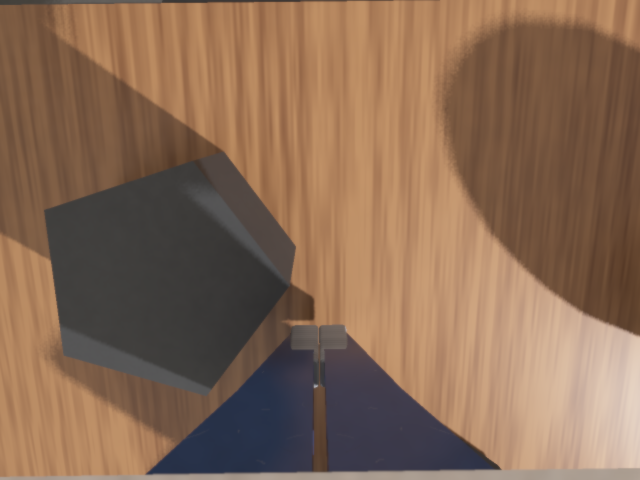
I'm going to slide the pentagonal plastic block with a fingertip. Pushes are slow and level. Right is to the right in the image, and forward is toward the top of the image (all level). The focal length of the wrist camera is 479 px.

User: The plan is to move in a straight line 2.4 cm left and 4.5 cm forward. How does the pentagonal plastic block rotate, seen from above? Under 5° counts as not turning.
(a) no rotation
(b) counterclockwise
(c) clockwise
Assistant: b
